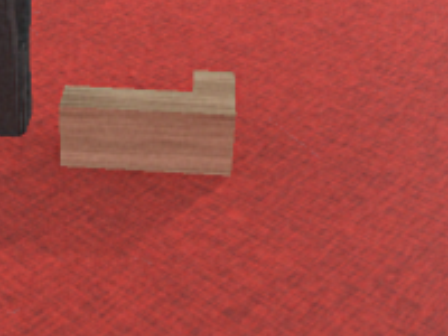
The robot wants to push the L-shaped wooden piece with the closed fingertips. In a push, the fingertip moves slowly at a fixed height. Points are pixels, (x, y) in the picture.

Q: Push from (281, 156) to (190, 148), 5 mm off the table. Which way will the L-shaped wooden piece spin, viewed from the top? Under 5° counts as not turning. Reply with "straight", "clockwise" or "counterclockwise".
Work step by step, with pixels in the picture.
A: In the picture, it goes mostly left.
The center of mass is at (161, 126). Projected to the push's height, it's at (161, 146).
The push's line passes through the center of mass.
Pushing left, through the center of mass, slides it with almost no turn.
Answer: straight
